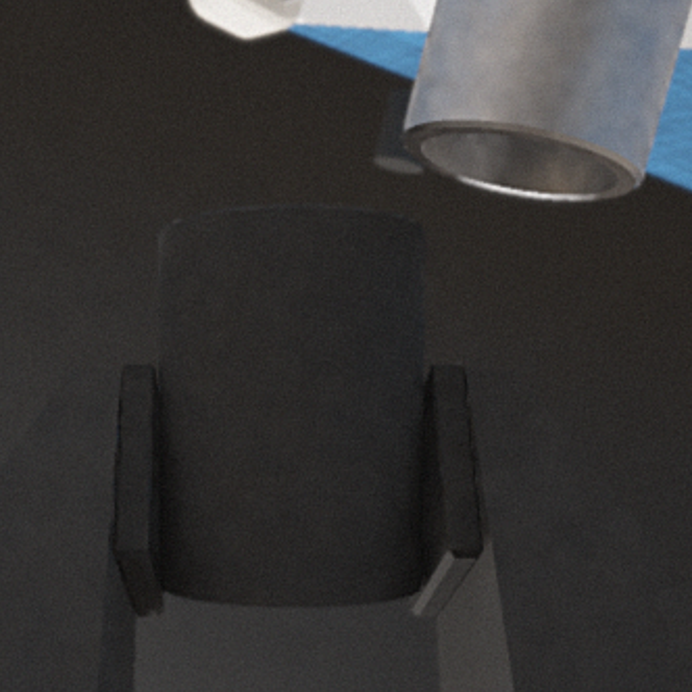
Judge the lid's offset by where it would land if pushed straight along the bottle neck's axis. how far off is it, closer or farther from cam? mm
farther, 5.9 mm
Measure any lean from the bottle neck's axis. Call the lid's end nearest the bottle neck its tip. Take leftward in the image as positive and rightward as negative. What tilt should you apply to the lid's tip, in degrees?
-13.6°
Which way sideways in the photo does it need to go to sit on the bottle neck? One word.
right
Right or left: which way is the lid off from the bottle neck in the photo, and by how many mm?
Left, 14.6 mm
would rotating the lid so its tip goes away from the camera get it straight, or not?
no
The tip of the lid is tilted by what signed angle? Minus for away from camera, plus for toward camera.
-2.3°
